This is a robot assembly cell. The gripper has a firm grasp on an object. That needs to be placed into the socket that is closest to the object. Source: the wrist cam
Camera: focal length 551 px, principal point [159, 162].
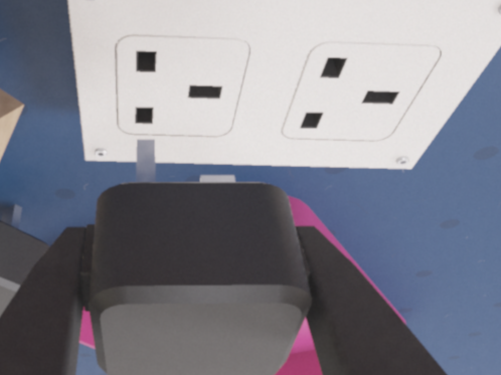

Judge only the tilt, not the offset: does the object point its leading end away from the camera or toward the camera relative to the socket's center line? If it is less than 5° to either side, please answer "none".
away

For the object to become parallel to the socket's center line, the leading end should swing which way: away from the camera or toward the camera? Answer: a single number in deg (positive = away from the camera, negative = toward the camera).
-7

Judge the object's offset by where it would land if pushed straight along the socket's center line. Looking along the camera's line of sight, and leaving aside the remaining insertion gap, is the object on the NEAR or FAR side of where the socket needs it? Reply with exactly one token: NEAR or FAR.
NEAR

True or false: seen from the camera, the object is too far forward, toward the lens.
True

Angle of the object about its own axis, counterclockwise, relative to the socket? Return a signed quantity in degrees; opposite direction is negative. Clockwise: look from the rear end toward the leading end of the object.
1

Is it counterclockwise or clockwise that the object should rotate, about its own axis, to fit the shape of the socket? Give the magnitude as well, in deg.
clockwise, 1°

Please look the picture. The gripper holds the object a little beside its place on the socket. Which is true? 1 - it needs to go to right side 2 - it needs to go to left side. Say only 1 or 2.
2

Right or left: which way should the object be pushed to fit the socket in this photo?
It should be pushed to the left.

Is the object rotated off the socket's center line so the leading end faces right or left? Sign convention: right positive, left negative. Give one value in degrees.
-1

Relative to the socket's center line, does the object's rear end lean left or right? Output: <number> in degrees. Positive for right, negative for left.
1

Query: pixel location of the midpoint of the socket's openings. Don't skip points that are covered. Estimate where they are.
[178, 91]

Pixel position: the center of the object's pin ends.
[185, 179]

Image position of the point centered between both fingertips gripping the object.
[189, 241]

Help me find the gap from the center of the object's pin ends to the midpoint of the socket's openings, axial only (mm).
34 mm

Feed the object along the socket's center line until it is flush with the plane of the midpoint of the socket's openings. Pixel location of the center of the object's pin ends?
[182, 78]

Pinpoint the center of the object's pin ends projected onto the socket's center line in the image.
[181, 191]

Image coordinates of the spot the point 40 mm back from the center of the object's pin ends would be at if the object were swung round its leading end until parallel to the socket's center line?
[191, 347]
